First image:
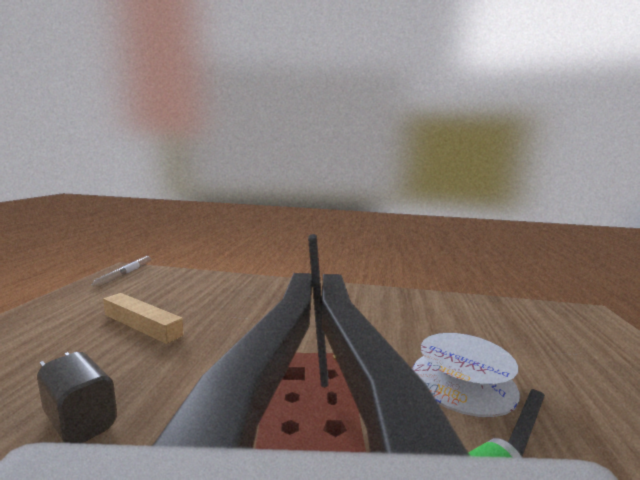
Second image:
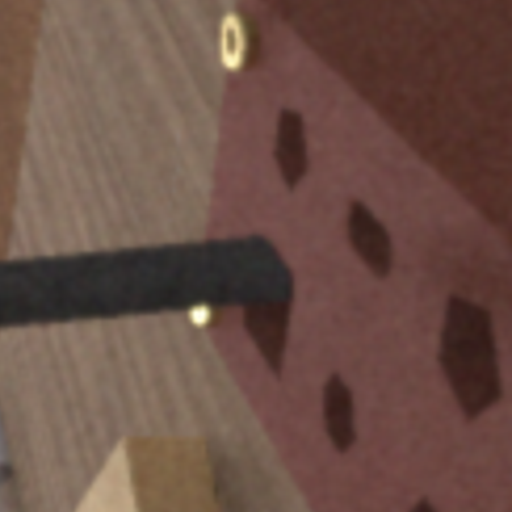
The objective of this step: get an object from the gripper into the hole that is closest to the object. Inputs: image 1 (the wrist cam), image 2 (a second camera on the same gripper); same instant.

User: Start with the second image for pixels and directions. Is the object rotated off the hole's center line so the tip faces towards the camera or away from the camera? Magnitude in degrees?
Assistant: towards, 3.1 degrees
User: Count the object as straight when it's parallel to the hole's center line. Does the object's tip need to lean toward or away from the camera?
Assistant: It needs to lean away from the camera.
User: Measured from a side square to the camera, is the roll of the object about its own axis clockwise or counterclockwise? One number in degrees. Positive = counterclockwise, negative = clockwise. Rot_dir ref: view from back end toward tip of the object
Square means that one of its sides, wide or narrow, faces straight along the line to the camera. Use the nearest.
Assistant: -34.1
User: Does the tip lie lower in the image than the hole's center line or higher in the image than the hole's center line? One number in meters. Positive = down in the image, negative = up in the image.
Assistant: 0.003
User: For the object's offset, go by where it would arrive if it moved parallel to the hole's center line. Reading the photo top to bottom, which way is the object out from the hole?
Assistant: Toward the bottom
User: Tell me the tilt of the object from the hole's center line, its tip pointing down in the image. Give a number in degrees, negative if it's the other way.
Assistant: -5.5
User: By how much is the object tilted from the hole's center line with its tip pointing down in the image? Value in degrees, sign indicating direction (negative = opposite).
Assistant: -5.5
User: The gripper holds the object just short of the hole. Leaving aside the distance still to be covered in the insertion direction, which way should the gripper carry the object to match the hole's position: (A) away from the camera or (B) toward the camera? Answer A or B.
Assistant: B
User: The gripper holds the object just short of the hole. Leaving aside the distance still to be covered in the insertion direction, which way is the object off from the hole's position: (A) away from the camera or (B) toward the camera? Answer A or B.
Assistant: A
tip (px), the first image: (324, 382)
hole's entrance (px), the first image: (332, 397)
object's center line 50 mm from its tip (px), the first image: (316, 284)
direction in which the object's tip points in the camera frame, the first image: [0.08, 0.97, 0.25]
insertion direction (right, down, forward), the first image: [-0.03, 0.97, 0.25]
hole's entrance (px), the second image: (368, 238)
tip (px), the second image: (280, 266)
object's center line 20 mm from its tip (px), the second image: (65, 287)
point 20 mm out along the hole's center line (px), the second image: (149, 239)
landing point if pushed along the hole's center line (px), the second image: (355, 266)
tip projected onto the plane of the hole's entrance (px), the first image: (324, 395)
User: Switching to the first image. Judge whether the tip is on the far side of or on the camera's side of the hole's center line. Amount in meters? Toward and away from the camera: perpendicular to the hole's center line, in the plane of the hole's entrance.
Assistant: far side, 0.001 m
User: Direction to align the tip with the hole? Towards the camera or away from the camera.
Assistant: towards
